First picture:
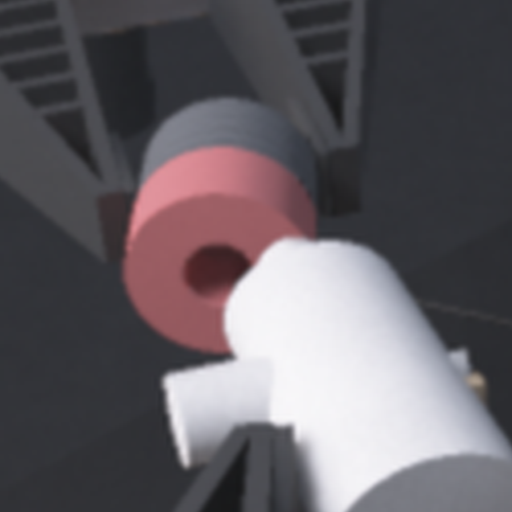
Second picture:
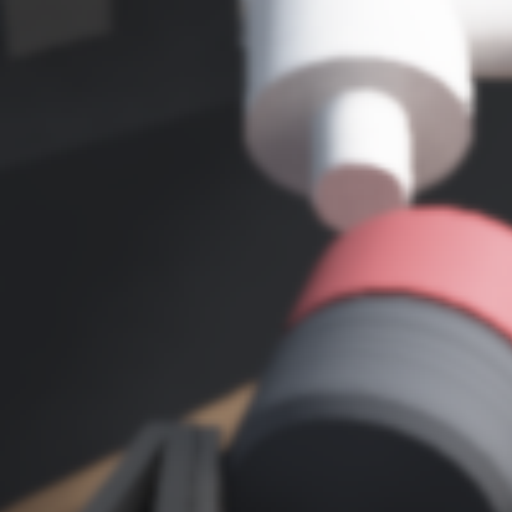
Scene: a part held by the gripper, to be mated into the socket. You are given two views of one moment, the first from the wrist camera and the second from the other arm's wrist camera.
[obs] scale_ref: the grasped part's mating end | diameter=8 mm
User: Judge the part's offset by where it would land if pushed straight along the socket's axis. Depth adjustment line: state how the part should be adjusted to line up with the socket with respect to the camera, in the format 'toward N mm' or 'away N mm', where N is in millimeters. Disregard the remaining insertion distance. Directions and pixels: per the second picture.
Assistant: away 2.3 mm
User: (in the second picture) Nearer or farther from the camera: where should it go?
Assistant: farther
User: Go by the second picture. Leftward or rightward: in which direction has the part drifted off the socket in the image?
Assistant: Leftward
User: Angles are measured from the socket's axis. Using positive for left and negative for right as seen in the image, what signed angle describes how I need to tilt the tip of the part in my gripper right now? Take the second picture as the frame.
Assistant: 17°
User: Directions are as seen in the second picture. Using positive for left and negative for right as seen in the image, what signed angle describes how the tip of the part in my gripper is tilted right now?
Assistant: -17°
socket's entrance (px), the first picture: (219, 275)
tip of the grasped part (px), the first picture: (291, 269)
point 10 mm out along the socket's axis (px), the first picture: (214, 325)
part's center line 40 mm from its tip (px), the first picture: (401, 468)
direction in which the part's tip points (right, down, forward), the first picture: [-0.32, -0.43, 0.84]
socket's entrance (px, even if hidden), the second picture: (446, 330)
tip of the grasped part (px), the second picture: (360, 197)
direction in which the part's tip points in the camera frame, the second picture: [0.04, 0.59, -0.80]
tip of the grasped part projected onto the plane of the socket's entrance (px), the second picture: (332, 253)
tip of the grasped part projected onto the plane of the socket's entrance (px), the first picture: (292, 229)
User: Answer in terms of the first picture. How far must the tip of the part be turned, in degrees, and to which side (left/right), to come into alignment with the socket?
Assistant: 15 degrees, right
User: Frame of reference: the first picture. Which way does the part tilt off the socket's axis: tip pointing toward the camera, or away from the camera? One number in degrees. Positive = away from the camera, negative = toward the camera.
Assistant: +7
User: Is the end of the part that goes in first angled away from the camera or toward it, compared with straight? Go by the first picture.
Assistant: away
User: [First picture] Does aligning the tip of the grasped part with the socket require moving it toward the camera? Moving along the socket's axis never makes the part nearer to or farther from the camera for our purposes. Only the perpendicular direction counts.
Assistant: no
